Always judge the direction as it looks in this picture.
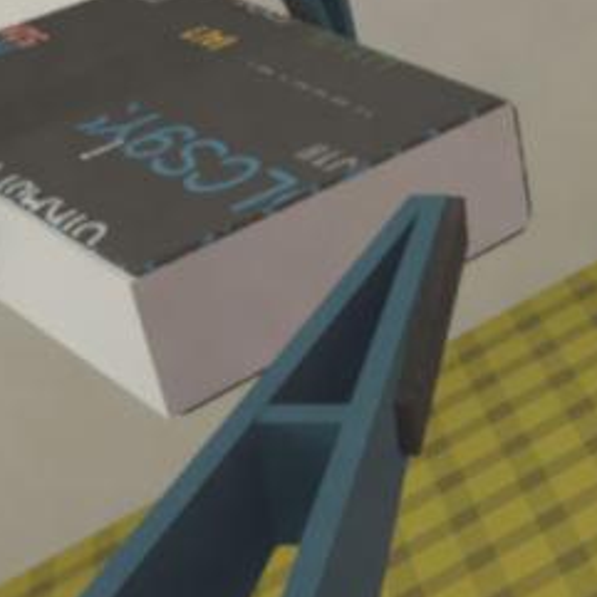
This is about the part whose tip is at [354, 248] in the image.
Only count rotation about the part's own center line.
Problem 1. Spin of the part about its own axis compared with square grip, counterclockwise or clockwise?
Counterclockwise
